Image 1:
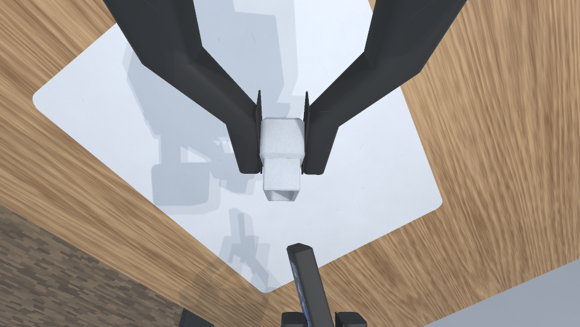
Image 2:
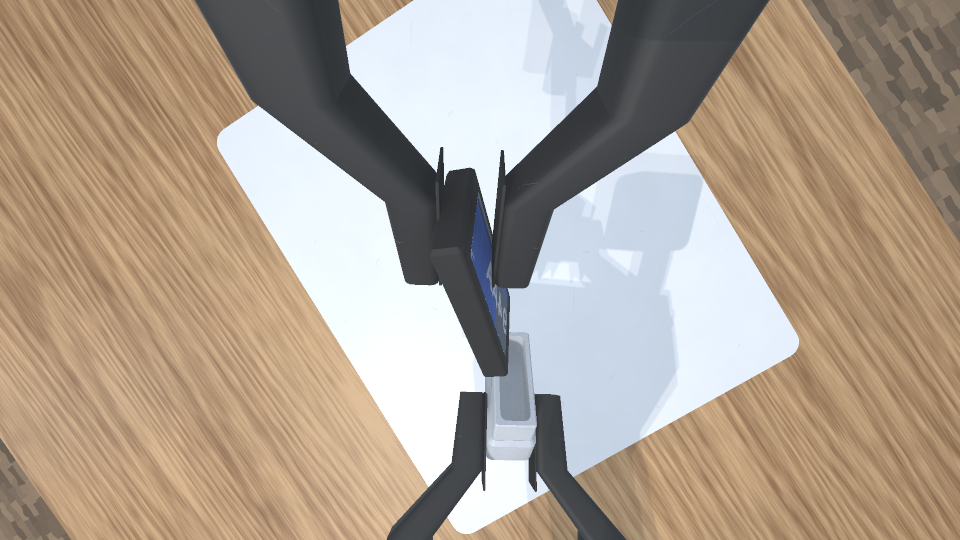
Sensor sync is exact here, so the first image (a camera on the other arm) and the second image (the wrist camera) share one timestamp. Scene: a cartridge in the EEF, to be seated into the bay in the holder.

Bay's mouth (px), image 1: [281, 196]
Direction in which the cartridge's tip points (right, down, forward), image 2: [0.22, 0.67, 0.71]

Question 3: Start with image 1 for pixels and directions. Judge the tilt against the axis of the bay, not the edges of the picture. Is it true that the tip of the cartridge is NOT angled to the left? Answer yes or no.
no

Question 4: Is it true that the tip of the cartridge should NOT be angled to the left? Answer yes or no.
yes

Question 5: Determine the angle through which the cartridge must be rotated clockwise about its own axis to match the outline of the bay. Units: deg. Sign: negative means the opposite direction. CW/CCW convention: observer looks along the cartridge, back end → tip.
-4
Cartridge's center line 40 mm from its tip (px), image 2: [462, 232]

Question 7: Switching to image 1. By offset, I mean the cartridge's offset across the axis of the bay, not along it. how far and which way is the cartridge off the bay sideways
6 mm right

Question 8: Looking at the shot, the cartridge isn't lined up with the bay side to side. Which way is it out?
Right

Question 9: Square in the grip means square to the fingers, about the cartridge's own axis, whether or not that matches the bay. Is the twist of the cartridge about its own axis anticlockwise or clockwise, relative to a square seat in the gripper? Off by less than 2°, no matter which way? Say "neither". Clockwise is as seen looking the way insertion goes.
Clockwise
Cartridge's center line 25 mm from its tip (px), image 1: [316, 317]
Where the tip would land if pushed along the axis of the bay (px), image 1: [297, 197]
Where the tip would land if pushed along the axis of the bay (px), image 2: [493, 367]
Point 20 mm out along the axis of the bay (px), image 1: [280, 250]

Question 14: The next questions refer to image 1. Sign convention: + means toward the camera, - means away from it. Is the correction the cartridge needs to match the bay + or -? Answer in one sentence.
The correction is +.

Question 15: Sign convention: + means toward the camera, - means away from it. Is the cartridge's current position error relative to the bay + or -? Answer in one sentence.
The error is -.
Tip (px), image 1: [297, 246]
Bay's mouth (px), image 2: [513, 374]
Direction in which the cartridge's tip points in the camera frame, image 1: [-0.26, -0.94, 0.24]
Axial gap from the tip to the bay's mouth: 18 mm
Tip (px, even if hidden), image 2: [498, 334]
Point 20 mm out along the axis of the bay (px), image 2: [521, 339]

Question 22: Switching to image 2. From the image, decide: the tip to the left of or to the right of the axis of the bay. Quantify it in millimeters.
Left, 7 mm

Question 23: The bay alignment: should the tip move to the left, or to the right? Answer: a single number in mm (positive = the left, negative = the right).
-7
